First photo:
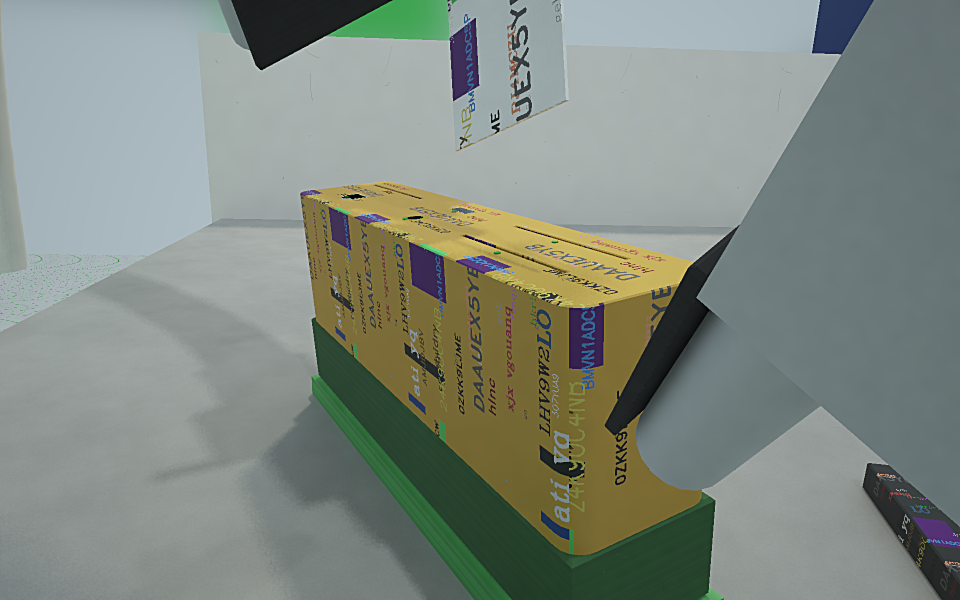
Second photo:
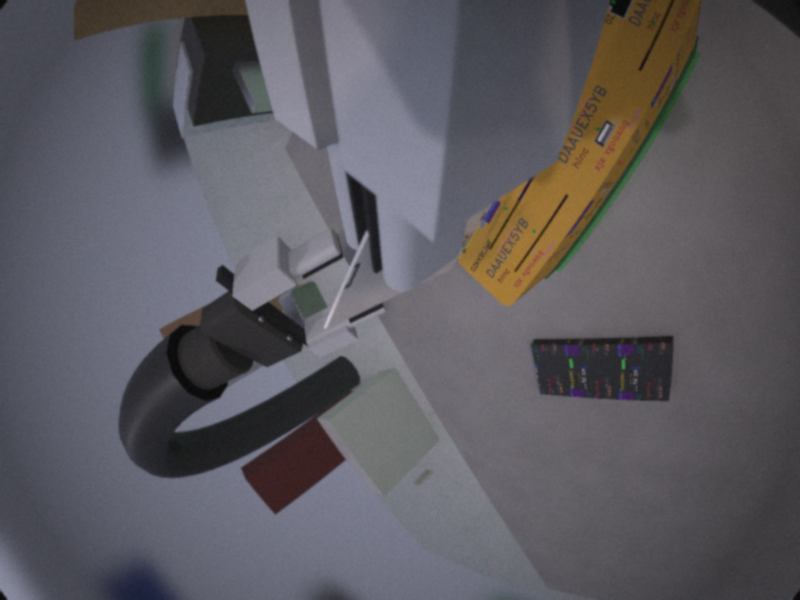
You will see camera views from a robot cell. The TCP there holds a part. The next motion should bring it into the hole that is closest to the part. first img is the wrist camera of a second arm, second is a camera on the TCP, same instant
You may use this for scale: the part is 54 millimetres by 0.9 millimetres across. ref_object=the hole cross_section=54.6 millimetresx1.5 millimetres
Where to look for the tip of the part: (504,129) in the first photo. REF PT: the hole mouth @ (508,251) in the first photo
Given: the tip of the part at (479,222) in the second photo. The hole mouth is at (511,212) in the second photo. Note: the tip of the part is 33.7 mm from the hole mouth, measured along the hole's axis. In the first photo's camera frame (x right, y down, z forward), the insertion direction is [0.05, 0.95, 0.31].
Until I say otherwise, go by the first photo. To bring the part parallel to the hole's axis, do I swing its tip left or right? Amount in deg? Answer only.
left, 1°
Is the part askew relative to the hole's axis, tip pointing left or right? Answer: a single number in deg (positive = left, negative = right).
-1
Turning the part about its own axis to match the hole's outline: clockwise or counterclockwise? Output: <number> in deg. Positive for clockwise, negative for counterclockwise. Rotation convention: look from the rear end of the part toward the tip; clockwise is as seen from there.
1
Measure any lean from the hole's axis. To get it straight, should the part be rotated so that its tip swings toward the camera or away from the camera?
Away from the camera
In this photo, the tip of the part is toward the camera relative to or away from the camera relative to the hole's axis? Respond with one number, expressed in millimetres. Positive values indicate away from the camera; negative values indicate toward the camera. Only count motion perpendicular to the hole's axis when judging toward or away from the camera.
0.2
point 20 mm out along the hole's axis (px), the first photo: (506,180)
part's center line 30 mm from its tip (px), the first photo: (499,18)
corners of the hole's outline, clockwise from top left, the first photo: (462,235), (466,235), (567,270), (562,271)
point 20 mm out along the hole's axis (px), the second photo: (493,218)
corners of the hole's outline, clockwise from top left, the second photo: (533,171), (536,173), (491,249), (489,247)
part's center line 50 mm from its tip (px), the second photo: (434,228)
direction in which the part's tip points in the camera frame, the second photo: [0.51, -0.26, 0.82]
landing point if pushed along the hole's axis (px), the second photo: (511,212)
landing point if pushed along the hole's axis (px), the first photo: (508,251)
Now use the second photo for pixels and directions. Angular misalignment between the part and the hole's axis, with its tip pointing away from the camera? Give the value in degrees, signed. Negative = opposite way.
18
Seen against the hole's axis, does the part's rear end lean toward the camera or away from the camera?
toward
